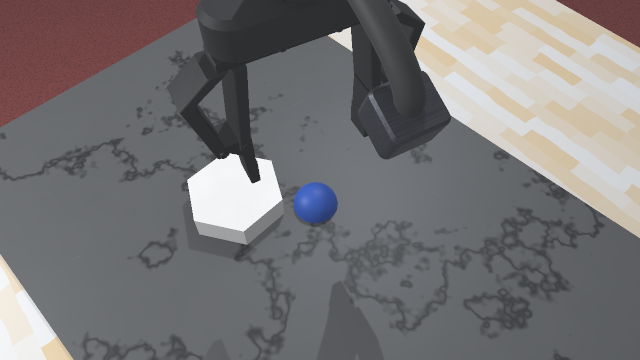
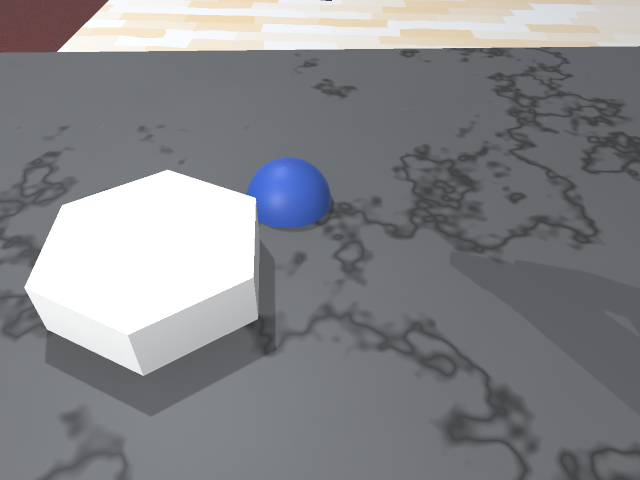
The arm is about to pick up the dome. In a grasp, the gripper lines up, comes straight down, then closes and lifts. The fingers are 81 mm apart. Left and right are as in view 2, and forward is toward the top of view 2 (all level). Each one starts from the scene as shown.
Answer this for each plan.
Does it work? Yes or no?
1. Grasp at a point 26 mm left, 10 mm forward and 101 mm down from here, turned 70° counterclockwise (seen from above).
No
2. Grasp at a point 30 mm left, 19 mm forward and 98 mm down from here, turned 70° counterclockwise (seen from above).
No
